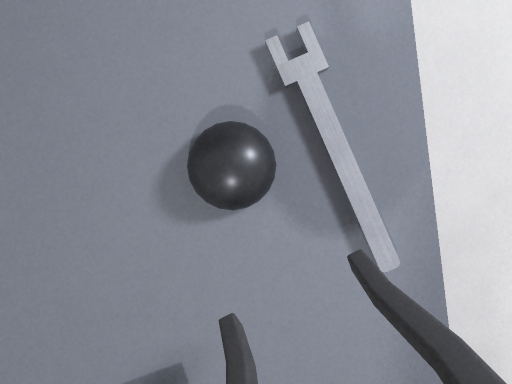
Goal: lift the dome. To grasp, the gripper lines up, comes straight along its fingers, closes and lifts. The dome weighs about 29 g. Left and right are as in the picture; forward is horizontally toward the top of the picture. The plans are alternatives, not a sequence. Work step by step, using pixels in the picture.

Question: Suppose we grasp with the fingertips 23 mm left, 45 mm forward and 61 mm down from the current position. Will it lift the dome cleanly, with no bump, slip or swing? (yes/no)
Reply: Open fingertips: (206, 219) and (292, 176)
Their height above the table: 12 mm
Way in: clear.
The fingers overlap it by 4 mm from their tips.
They meet a corner or a slope.
That's too steep for friction to hold.
Answer: no

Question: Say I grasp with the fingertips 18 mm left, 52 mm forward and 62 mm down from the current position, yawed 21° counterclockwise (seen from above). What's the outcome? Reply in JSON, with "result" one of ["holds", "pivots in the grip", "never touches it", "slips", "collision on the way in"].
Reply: Open fingertips: (224, 222) and (289, 150)
Their height above the table: 10 mm
Way in: clear.
The fingers overlap it by 7 mm from their tips.
They meet a corner or a slope.
That's too steep for friction to hold.
Answer: {"result": "slips"}
